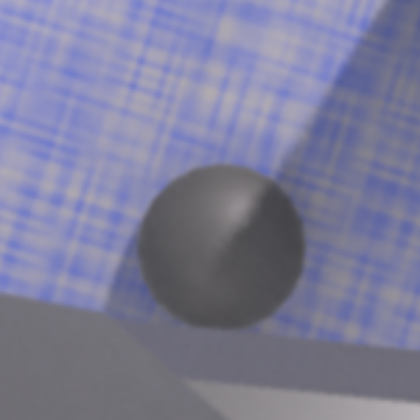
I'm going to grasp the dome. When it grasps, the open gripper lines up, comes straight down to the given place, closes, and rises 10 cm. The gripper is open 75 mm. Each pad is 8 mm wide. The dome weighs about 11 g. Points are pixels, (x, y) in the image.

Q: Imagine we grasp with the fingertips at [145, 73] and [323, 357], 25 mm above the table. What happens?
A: The fingers miss it, and close on air.
